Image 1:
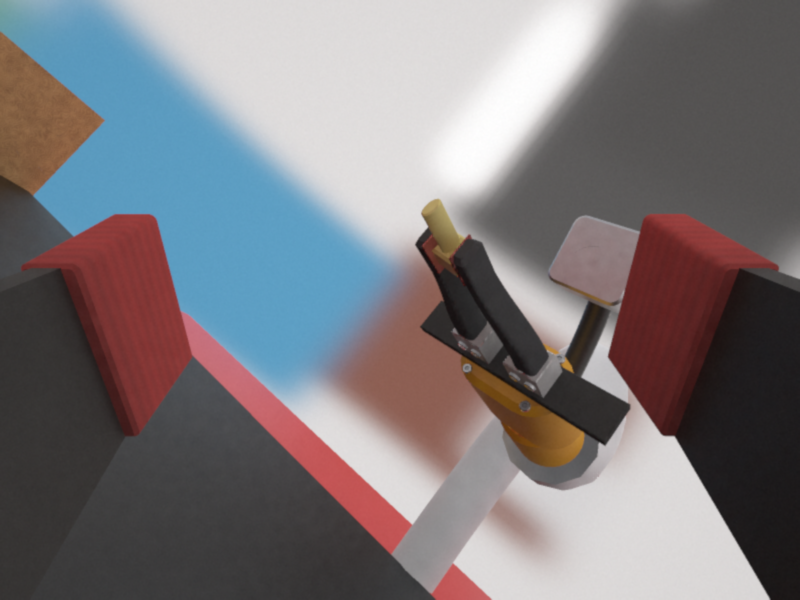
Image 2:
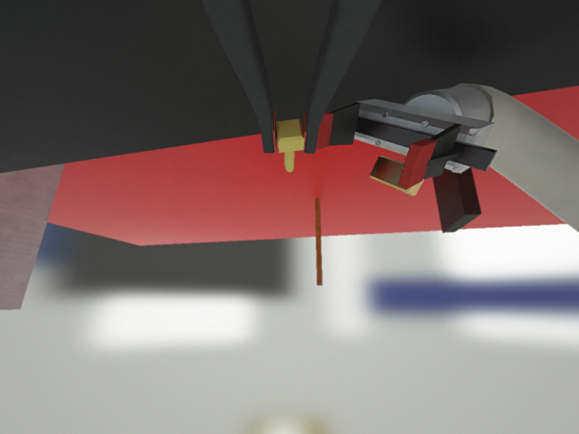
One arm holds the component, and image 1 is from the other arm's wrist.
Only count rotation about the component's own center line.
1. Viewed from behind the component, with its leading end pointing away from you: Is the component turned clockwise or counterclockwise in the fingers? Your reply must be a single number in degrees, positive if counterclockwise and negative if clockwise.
9

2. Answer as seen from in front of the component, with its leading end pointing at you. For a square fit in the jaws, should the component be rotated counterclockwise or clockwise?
Counterclockwise
